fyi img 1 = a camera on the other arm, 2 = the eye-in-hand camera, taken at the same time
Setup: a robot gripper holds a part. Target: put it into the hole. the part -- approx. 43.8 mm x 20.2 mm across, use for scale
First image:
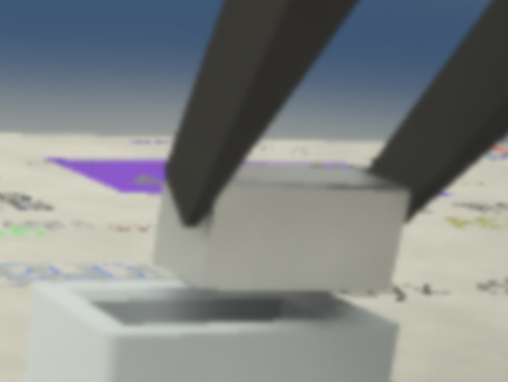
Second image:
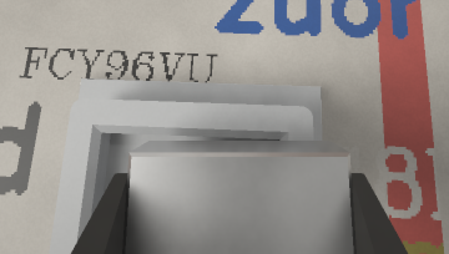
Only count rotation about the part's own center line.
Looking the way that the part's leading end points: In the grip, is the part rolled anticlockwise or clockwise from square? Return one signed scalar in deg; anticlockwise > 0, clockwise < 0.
0
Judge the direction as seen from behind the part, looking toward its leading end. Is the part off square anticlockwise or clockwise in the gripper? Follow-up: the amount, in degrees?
0 degrees
